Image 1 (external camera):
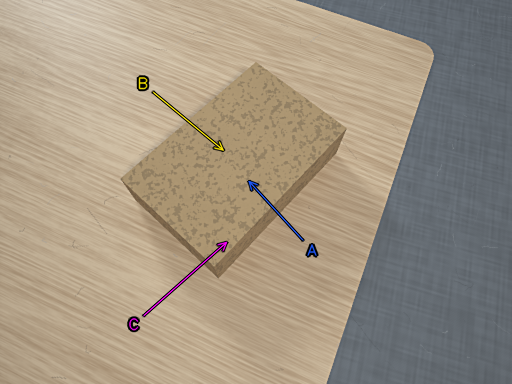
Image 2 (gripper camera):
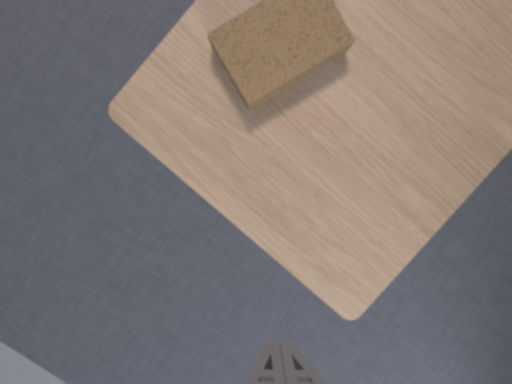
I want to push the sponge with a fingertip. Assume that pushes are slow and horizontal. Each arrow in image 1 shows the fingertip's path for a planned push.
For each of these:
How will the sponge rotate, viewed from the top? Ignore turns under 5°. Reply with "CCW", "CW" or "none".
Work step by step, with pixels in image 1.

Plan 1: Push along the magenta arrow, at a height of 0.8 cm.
Center of mass: (238, 165)
Path: (143, 315) to (226, 242)
Looking along the push, its line passes 2.8 cm right of the center of mass.
Pushing on the right turns it counterclockwise.
Answer: CCW
